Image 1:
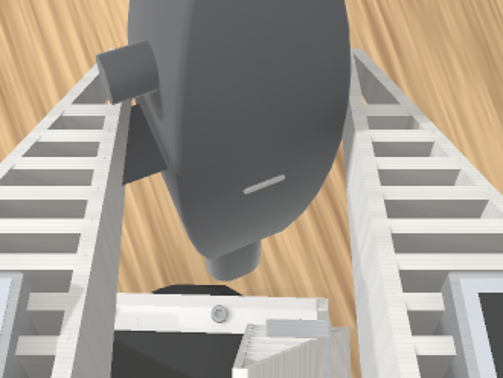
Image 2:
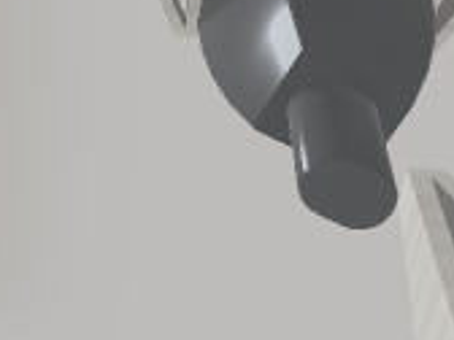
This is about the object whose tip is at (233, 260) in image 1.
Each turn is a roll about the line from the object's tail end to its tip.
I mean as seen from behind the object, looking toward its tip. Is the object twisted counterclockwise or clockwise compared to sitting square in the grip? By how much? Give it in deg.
24° counterclockwise

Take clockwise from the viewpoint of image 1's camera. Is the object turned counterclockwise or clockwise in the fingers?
Counterclockwise

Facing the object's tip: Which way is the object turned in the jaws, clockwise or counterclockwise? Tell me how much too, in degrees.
24° clockwise

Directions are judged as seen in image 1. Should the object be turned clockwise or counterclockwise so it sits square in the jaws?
Clockwise

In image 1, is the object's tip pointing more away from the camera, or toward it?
Away
